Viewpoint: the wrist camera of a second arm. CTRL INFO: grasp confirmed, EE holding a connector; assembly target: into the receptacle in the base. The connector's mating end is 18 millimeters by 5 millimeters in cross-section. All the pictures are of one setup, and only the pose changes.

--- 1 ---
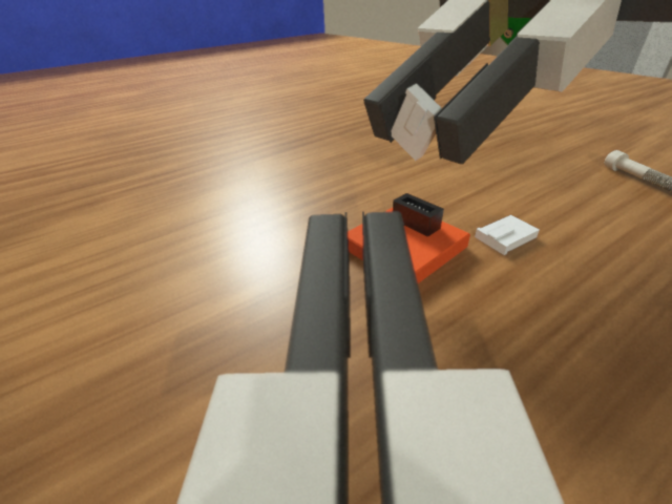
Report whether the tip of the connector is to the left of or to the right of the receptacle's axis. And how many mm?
left, 8.4 mm
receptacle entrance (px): (417, 204)

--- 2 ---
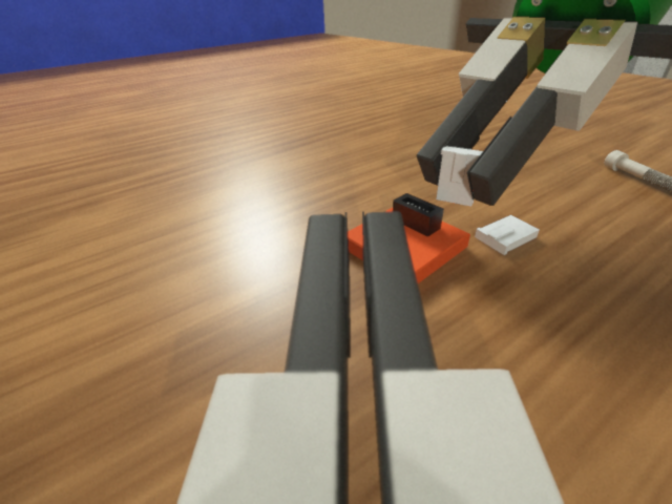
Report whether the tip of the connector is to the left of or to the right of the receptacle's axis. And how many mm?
right, 18.2 mm
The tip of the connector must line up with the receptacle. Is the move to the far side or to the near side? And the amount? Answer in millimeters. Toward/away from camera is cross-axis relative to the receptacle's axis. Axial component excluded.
near side, 5.9 mm
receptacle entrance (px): (417, 204)

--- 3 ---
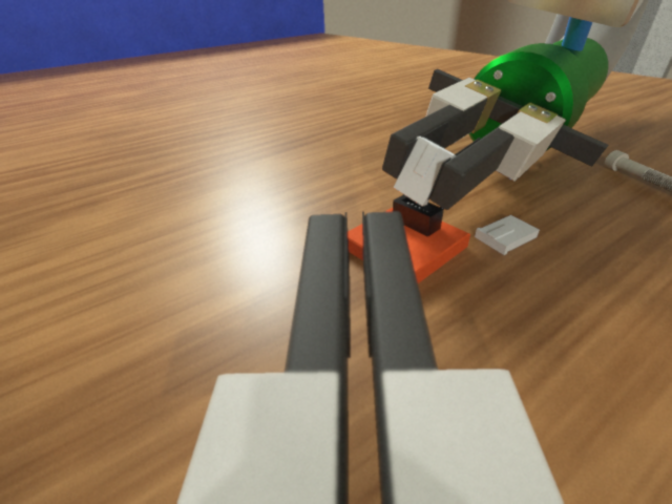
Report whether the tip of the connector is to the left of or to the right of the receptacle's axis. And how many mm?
left, 4.6 mm
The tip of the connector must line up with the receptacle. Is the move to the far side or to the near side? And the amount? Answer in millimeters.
far side, 5.4 mm
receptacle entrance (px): (417, 204)

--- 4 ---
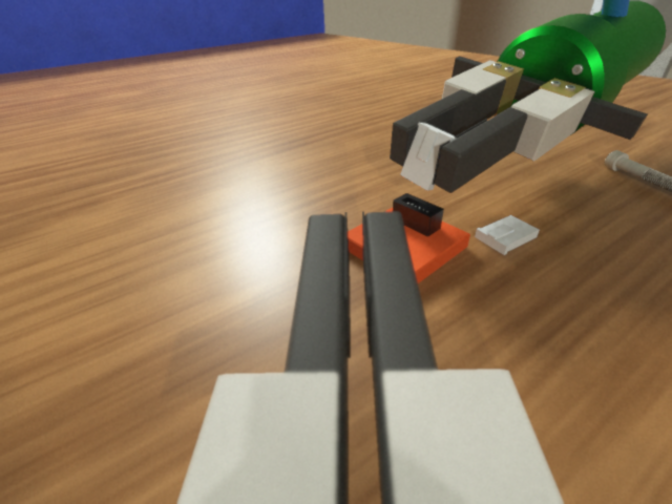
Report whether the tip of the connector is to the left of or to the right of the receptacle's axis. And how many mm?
left, 2.1 mm
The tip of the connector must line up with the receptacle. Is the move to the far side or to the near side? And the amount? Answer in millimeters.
near side, 2.2 mm
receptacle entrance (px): (417, 204)

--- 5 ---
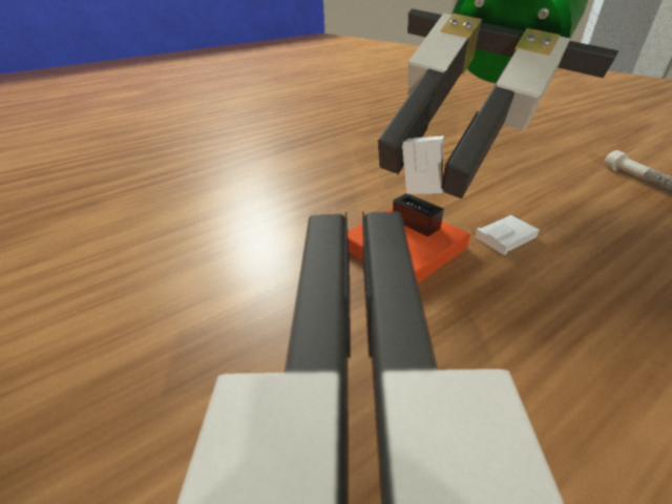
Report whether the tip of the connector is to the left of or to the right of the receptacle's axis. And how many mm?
right, 2.9 mm
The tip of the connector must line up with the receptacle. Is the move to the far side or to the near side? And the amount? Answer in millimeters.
near side, 2.0 mm
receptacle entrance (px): (417, 204)

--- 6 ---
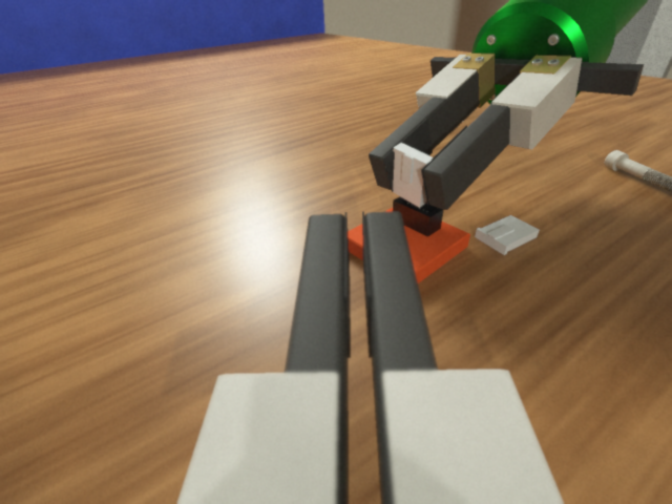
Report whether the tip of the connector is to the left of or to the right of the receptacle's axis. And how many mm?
left, 4.9 mm
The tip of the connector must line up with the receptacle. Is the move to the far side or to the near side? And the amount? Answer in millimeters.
near side, 0.6 mm
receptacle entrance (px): (417, 204)

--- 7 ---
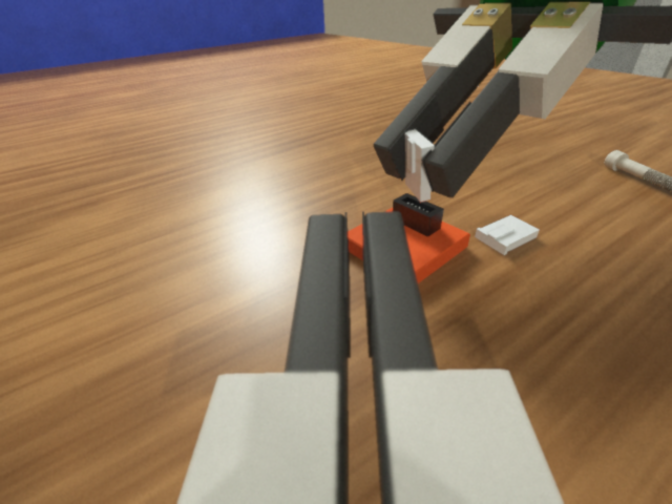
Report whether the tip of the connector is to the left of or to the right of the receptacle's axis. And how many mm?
left, 0.9 mm
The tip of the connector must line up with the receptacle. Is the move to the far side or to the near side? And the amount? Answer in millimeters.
far side, 8.6 mm
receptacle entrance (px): (417, 204)

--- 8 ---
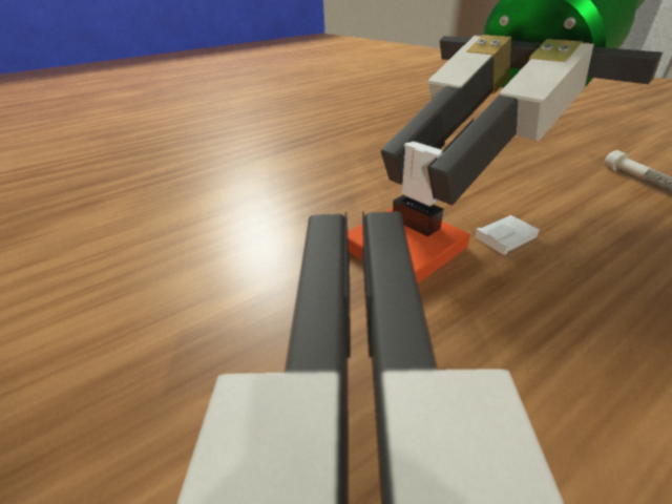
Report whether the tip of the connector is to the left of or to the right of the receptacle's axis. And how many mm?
0.0 mm
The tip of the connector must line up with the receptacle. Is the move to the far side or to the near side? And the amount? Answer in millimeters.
0.0 mm
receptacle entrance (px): (417, 204)
